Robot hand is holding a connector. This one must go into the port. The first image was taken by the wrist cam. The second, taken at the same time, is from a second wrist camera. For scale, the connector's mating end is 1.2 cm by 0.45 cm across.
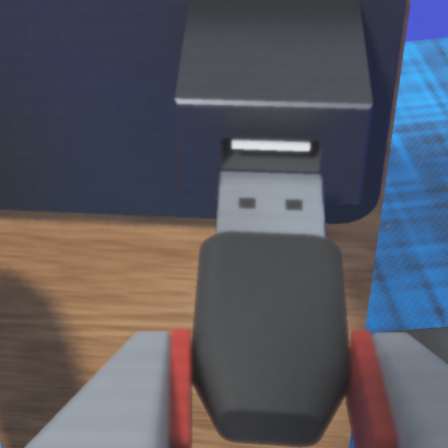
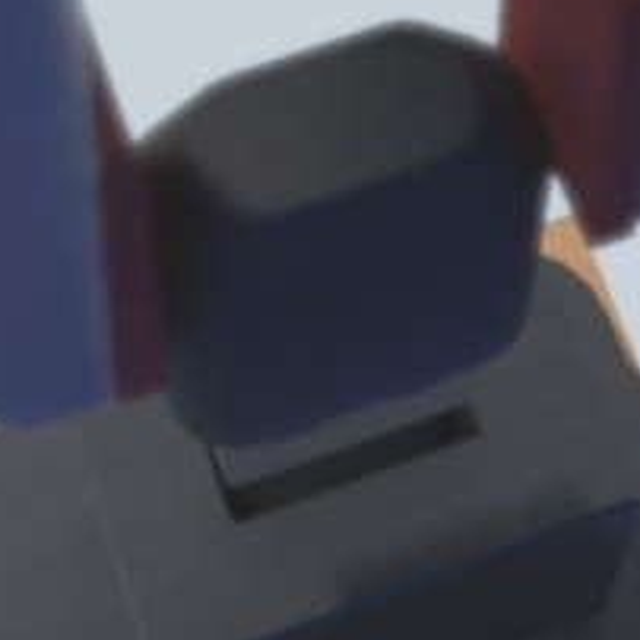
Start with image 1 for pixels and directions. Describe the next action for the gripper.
It's lined up and straight, so slide it straight in.
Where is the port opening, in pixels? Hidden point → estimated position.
(270, 155)
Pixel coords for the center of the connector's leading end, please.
(269, 185)
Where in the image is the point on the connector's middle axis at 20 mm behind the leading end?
(269, 313)
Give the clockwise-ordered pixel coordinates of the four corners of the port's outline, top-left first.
(220, 138), (322, 141), (319, 172), (220, 168)
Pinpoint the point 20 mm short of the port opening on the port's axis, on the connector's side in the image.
(268, 272)
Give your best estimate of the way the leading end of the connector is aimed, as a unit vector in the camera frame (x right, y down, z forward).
[0.12, -0.61, 0.79]
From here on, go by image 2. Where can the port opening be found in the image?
(343, 429)
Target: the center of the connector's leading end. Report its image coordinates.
(342, 396)
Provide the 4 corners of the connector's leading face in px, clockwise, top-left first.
(196, 396), (451, 305), (486, 396), (229, 490)
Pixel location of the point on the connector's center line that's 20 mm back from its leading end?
(336, 250)
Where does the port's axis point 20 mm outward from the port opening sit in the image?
(335, 297)
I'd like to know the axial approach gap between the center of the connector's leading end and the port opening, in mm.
5.8
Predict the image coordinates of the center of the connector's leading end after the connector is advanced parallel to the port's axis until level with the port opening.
(344, 430)
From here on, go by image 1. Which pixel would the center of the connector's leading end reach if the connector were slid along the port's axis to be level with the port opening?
(270, 155)
